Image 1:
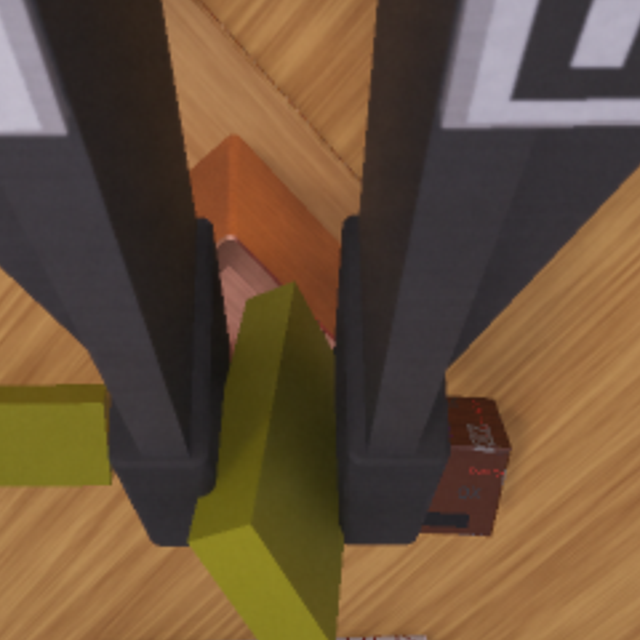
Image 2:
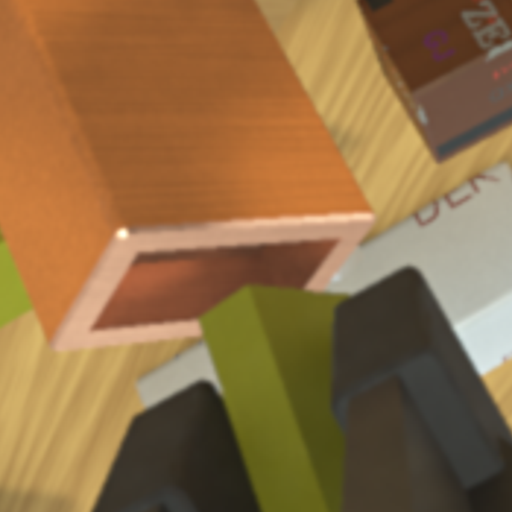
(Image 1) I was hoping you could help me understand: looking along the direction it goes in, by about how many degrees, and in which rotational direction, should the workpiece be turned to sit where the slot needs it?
15° counterclockwise
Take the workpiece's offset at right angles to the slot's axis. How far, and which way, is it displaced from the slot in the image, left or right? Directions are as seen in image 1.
6.3 mm right
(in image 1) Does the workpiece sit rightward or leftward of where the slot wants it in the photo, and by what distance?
Rightward, 6.3 mm
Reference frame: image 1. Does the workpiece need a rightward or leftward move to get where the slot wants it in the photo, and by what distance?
Leftward, 6.3 mm
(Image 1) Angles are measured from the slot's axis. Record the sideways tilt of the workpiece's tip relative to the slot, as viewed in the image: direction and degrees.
Right, 8°
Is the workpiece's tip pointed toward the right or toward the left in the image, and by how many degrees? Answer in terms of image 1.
Toward the right, 8°
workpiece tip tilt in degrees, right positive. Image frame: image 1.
8
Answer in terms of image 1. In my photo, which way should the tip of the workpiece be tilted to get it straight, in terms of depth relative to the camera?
Away from the camera
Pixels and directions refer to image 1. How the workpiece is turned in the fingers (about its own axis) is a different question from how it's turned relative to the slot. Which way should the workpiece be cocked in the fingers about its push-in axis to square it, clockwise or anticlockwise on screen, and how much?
clockwise, 25°
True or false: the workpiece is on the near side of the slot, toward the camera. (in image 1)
True
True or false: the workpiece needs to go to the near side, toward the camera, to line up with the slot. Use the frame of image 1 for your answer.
False
